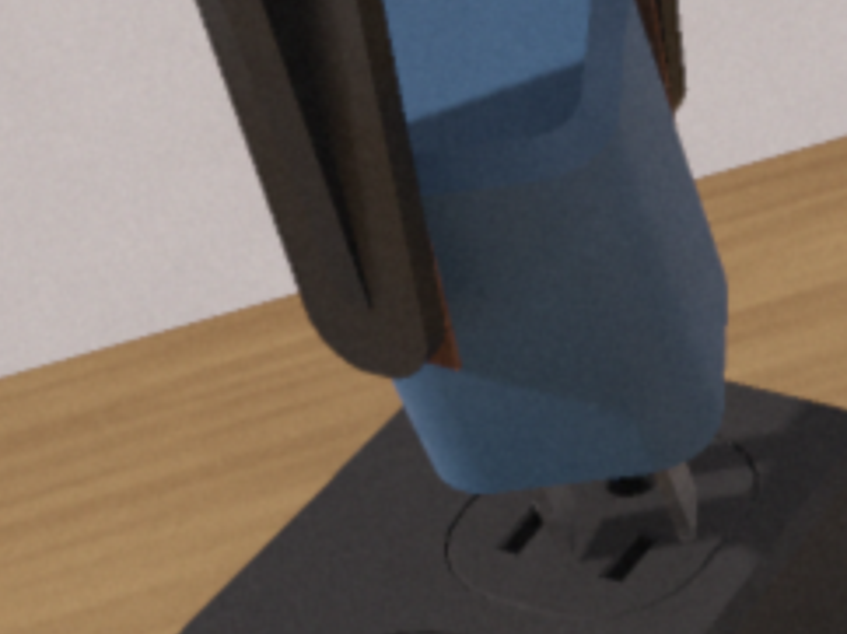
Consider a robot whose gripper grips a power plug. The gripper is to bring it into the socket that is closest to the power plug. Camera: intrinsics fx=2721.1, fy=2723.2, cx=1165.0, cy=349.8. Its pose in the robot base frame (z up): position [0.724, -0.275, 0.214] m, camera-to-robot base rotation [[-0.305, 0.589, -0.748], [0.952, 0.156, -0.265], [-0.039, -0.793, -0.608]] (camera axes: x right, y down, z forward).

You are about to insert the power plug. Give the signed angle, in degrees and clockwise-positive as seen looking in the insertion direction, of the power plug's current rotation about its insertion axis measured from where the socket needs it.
-26°
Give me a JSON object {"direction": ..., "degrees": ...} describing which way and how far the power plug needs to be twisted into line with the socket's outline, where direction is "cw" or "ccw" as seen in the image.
{"direction": "cw", "degrees": 26}
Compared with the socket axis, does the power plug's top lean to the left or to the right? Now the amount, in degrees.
7° left
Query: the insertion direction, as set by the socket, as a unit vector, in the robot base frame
[0.00, 0.00, -1.00]
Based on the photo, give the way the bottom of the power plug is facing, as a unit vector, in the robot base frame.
[-0.21, 0.00, -0.98]
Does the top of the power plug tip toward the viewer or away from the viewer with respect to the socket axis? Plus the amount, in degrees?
10° toward
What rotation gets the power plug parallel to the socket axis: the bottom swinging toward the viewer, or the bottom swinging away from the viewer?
Toward
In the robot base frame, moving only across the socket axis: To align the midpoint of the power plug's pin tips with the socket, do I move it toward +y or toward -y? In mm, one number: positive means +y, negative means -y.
-3.4
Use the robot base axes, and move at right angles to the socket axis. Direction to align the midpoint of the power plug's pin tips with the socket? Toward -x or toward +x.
+x
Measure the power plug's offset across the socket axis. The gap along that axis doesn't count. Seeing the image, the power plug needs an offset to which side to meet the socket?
The left
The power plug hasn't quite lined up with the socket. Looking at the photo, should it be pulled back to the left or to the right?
It should be pulled back to the left.
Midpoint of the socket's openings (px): [603, 512]
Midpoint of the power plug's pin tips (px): [632, 488]
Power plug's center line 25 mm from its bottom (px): [568, 332]
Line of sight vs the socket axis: 51°
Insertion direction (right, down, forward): [0.04, 0.79, 0.61]
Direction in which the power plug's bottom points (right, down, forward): [0.10, 0.65, 0.75]
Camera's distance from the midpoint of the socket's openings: 29.6 cm
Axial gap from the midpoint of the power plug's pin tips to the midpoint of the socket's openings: 3.1 mm
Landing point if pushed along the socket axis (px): [636, 510]
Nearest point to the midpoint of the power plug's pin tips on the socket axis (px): [598, 489]
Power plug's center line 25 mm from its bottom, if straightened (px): [592, 297]
